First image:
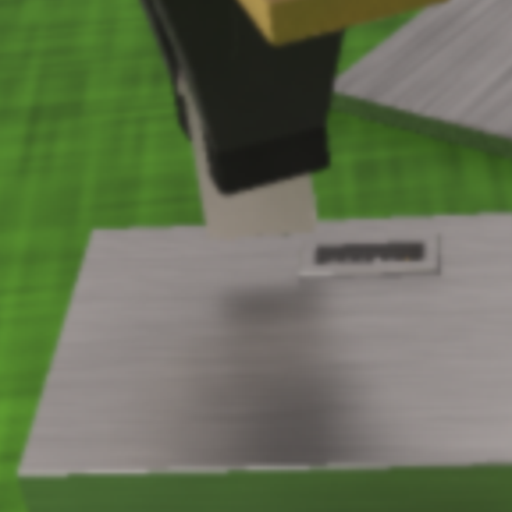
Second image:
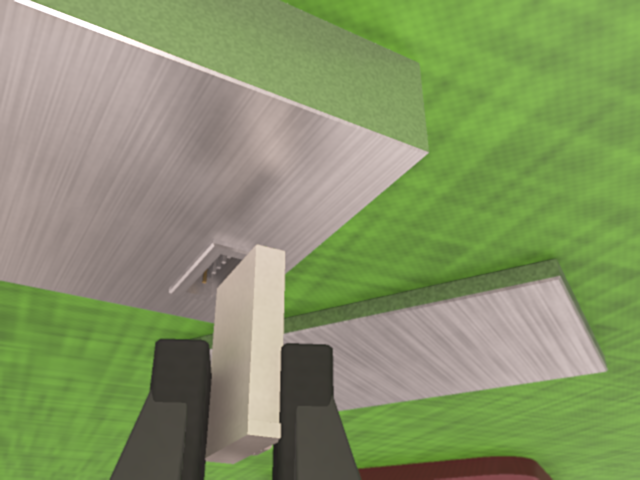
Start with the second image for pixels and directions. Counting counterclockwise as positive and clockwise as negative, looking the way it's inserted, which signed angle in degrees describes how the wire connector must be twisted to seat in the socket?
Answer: -3°
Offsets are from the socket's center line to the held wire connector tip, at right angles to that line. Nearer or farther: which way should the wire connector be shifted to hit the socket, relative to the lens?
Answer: Farther
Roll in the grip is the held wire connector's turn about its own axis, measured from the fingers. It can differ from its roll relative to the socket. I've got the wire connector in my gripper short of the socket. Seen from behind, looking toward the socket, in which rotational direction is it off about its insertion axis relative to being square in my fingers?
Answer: Clockwise
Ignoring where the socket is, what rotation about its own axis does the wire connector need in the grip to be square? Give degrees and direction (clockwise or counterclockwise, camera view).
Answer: 21° counterclockwise
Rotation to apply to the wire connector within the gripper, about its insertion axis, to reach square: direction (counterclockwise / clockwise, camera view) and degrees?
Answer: counterclockwise, 21°
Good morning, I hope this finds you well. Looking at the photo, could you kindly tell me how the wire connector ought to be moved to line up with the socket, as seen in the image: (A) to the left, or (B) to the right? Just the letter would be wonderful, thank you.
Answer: A
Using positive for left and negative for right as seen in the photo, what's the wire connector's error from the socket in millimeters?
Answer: -6 mm
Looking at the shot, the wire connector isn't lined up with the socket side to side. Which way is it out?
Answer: Right
